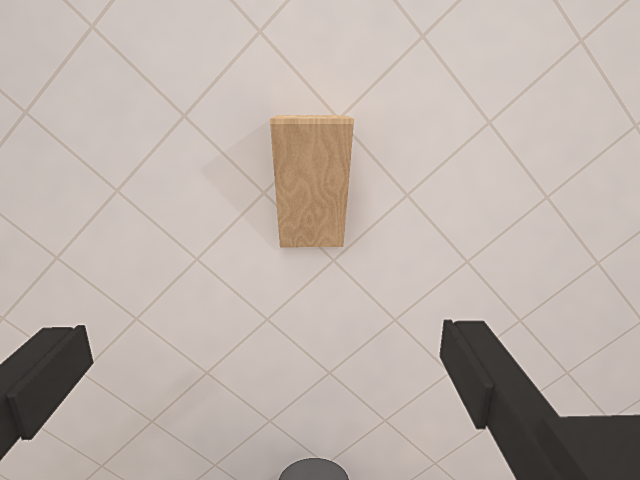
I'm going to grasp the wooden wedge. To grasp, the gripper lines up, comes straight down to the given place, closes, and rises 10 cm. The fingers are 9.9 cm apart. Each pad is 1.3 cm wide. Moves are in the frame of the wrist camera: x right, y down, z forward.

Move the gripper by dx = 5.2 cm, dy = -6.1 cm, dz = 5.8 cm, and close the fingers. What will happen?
A finger hits the wooden wedge on the way in.

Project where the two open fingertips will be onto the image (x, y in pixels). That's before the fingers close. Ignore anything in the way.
(290, 166) and (519, 164)
